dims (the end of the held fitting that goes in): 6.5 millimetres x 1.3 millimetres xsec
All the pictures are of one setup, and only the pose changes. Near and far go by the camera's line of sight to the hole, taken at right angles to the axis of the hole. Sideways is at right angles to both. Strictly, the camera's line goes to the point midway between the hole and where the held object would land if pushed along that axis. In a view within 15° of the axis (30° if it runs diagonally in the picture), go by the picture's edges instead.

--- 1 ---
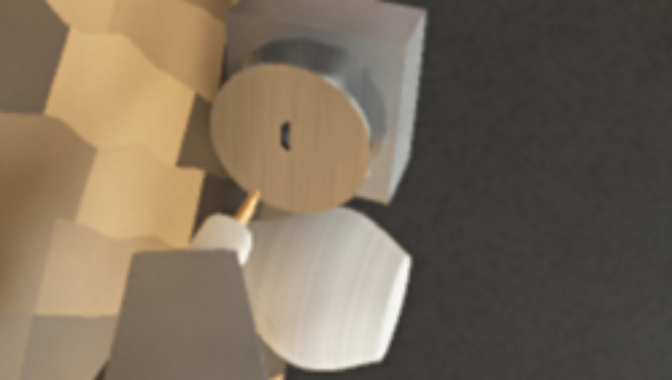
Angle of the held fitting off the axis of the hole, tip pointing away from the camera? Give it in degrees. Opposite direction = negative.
0
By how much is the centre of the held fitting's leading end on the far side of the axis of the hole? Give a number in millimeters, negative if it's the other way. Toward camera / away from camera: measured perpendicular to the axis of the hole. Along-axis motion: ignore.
-1
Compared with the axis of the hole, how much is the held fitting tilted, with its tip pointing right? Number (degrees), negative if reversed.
0
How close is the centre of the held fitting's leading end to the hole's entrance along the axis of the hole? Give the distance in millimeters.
24 mm

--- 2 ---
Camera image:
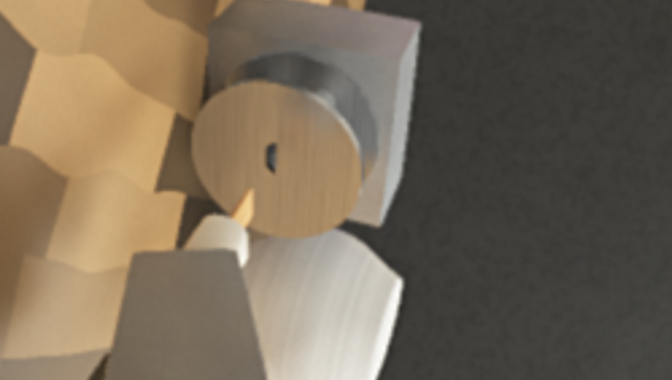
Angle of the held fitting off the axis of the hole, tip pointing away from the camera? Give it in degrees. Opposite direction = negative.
+1
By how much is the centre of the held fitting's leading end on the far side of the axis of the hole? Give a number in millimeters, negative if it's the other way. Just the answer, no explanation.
+2
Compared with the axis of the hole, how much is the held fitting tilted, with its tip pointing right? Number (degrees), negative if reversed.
-1
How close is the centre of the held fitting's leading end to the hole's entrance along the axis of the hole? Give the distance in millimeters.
12 mm

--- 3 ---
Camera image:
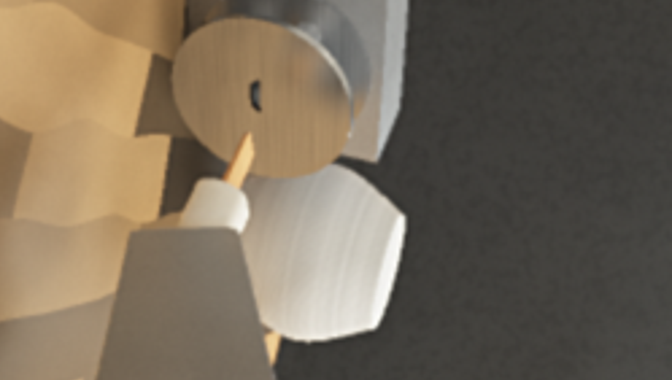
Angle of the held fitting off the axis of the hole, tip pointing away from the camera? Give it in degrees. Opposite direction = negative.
-11
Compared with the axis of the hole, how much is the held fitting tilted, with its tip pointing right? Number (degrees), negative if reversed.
-6
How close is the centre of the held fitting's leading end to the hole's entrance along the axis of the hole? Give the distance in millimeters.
12 mm

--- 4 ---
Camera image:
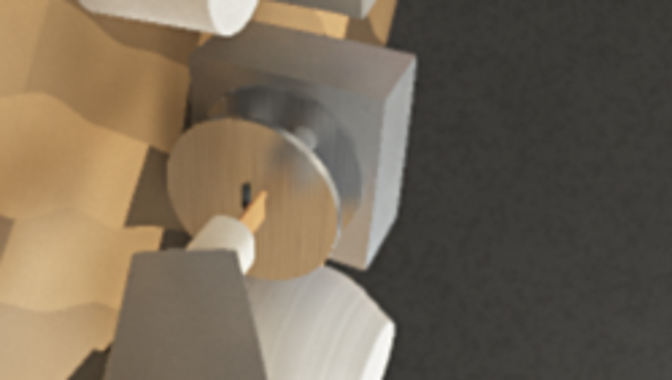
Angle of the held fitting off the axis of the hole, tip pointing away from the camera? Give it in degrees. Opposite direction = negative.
0
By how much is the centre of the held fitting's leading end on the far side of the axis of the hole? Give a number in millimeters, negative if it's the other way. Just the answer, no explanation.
-2
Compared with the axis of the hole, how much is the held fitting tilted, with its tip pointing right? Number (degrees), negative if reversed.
0
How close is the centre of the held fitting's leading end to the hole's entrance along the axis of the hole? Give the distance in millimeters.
0 mm

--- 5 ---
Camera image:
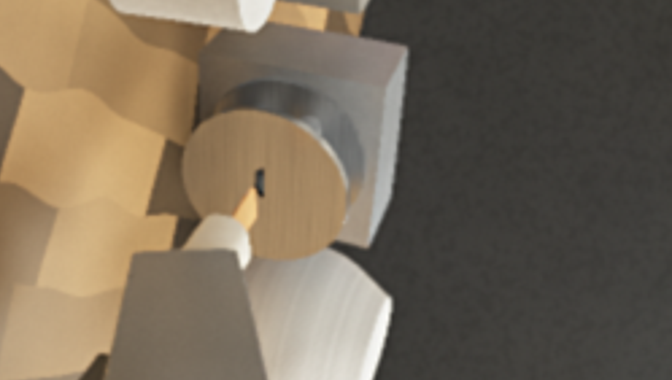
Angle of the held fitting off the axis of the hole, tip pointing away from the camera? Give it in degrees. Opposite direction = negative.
0
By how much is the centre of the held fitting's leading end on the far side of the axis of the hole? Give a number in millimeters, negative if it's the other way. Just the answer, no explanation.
-5
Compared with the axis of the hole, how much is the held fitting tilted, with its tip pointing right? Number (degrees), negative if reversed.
0
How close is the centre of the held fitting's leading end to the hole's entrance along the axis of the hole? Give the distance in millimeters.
12 mm

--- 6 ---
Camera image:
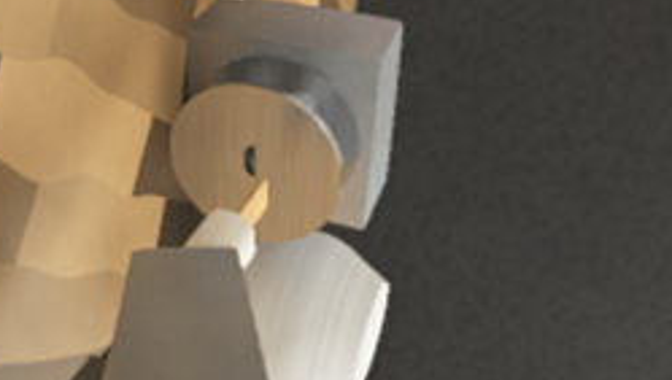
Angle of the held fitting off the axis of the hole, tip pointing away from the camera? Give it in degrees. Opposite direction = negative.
-6
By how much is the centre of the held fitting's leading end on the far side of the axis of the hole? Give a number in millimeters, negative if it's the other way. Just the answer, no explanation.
-3
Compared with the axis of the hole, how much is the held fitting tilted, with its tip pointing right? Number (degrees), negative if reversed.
+3
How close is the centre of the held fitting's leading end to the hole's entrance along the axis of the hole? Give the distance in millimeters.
9 mm

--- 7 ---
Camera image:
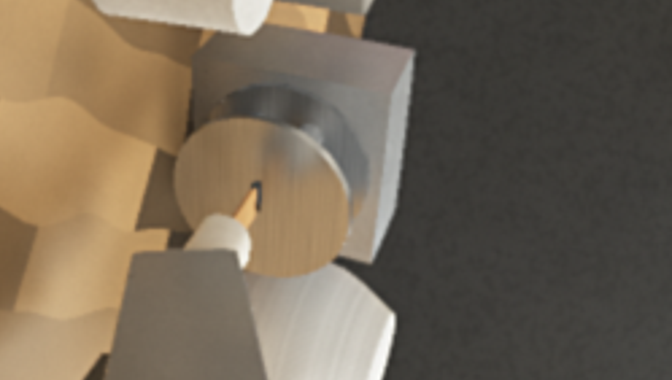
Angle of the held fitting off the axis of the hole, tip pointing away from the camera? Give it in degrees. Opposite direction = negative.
0
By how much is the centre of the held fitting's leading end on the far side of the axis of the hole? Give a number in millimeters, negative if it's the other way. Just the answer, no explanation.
0
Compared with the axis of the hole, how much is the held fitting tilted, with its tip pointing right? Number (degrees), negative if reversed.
0
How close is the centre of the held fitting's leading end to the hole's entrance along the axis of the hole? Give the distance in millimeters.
2 mm

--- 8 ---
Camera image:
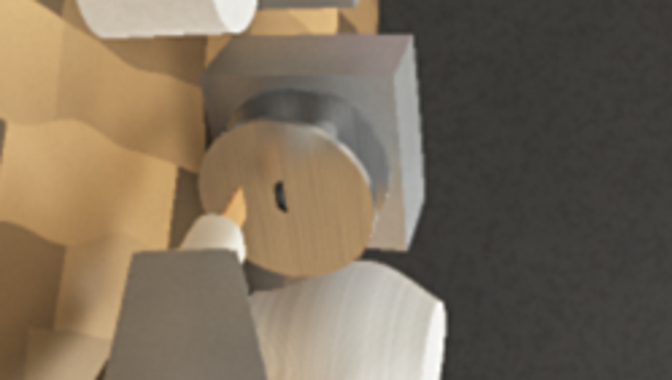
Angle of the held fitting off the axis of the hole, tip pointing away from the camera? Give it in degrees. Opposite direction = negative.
+2
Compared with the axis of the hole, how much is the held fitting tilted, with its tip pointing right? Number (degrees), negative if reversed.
-3
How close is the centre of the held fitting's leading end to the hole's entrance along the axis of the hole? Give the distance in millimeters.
6 mm
